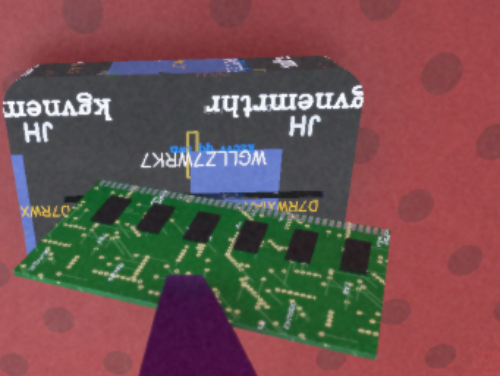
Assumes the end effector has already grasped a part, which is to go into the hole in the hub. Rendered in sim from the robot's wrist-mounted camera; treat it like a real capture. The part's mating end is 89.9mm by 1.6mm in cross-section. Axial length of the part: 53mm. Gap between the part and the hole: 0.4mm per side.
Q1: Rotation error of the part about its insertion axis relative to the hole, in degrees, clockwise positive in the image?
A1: +3
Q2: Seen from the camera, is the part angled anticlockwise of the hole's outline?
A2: No
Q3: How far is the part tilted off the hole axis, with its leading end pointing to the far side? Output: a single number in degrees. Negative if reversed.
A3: -4
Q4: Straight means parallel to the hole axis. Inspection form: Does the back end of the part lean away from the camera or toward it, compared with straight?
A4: The back end leans 4° away from the camera.
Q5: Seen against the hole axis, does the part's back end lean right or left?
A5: left
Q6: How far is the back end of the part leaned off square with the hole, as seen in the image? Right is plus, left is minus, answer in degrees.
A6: -20°
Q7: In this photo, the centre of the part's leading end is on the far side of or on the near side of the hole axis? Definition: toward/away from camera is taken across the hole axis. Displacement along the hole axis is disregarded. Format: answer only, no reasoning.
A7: near side
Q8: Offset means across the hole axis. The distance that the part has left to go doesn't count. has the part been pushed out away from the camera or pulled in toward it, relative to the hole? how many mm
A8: pulled in toward the camera, 5 mm
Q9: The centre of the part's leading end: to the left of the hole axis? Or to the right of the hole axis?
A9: right
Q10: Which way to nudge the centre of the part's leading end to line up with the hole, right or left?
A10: left
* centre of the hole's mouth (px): x=193, y=196
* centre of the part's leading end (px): x=234, y=204
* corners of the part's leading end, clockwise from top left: x=106, y=180, x=382, y=228, x=381, y=232, x=106, y=184
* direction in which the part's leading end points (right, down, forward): [0.35, -0.59, 0.73]
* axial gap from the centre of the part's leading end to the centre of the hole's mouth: 26 mm
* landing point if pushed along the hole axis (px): x=228, y=175
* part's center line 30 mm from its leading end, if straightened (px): x=245, y=249
